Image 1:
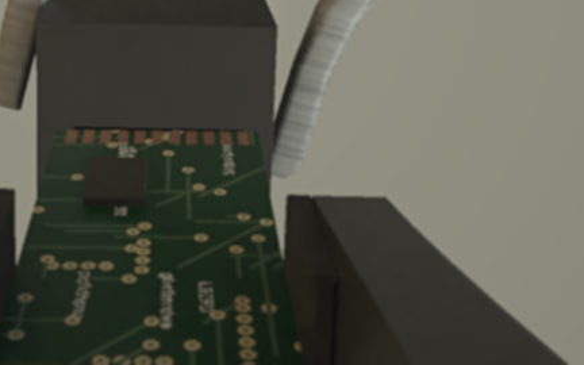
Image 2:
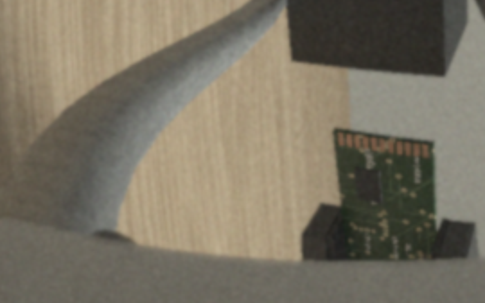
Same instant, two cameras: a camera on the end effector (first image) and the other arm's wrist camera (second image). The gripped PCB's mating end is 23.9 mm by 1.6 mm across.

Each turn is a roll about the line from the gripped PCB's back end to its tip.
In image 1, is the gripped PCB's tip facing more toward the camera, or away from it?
Away
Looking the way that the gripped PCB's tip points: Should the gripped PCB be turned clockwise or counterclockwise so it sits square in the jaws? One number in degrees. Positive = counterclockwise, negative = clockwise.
-1.1
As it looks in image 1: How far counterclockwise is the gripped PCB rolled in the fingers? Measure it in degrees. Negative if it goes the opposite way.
1.1
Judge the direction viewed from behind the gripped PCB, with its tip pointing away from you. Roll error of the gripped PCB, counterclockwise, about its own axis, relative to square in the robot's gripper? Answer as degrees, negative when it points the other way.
1.1
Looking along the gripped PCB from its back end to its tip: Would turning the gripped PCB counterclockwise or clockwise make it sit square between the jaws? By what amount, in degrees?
1.1° clockwise
